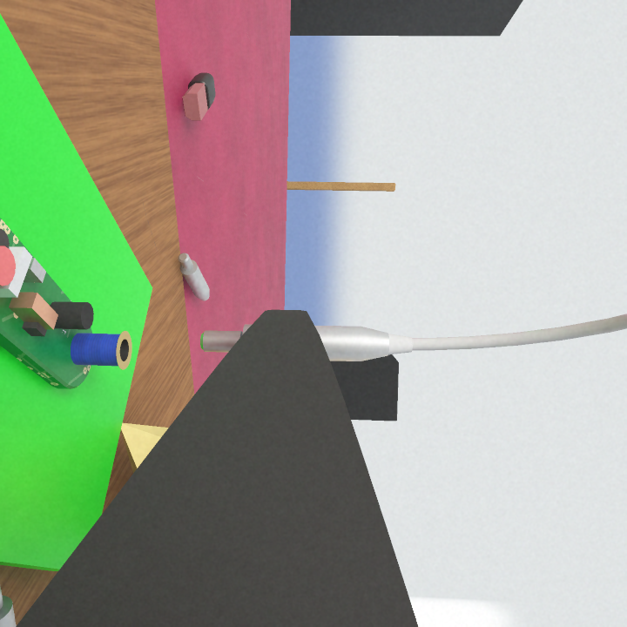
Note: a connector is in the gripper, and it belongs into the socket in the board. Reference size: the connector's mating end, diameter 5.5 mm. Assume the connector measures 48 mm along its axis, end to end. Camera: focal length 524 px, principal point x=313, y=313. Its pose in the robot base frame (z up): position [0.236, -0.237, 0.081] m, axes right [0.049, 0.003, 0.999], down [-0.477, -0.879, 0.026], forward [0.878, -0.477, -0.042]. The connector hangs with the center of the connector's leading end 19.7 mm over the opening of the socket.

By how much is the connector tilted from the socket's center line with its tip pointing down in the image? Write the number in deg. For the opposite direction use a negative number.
1

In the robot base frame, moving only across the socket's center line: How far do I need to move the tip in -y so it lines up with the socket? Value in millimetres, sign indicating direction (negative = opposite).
1.8

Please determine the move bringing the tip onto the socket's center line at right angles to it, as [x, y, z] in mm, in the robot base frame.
[-2.6, -1.8, 0.0]

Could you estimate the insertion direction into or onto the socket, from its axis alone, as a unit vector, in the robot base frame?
[0.00, 0.00, -1.00]

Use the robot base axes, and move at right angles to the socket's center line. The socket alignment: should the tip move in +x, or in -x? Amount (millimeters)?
2.6 mm -x

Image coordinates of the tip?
x=202, y=341

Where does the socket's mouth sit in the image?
x=124, y=350

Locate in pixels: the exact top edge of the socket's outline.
x=124, y=339

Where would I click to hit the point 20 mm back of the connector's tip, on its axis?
x=279, y=342

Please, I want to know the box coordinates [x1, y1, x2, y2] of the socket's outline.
[119, 339, 128, 361]

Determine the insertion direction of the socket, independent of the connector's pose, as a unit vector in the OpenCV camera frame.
[-1.00, -0.03, 0.04]

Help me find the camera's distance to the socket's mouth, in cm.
14.3 cm

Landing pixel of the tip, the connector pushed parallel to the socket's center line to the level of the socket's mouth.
x=126, y=338
